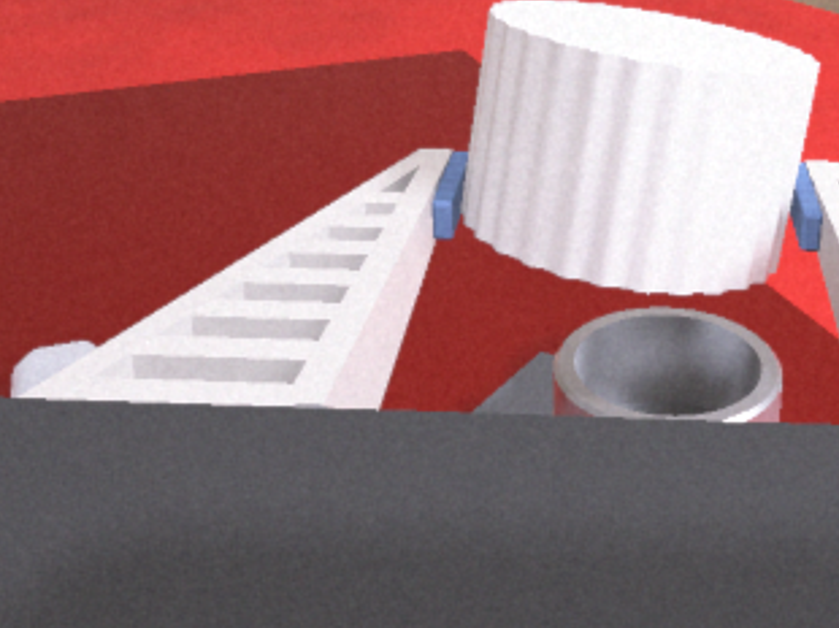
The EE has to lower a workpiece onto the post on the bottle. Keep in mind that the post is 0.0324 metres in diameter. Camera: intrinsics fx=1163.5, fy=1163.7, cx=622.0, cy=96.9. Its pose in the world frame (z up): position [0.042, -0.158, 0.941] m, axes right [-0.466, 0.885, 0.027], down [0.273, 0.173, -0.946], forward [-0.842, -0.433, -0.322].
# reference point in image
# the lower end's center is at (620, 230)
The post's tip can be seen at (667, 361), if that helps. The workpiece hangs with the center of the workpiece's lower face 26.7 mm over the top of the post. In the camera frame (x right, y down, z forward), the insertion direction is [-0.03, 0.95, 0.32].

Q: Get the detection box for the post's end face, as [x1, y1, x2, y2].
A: [558, 307, 778, 425]
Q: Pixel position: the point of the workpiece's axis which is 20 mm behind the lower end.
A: (648, 72)
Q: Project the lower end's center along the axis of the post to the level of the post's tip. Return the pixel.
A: (615, 417)
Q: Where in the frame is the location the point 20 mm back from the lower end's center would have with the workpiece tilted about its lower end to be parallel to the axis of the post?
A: (625, 75)
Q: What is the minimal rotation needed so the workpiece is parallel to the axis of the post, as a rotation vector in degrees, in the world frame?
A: [4, 10, 0]
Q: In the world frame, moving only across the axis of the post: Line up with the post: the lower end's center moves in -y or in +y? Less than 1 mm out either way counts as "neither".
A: neither
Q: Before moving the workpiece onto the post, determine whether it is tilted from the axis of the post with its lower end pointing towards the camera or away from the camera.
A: towards
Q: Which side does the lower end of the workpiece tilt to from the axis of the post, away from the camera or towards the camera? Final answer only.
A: towards
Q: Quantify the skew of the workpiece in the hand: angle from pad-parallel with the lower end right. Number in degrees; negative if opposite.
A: -7.8
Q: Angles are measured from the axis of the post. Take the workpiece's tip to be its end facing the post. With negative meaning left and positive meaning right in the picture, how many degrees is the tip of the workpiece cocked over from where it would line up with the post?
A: -7.7°
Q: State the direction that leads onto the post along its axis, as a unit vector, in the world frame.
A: [0.00, 0.00, -1.00]
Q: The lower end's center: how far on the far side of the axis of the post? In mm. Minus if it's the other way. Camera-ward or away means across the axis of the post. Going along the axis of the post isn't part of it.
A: -14
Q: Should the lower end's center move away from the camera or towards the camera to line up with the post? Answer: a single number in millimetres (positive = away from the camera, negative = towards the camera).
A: 14
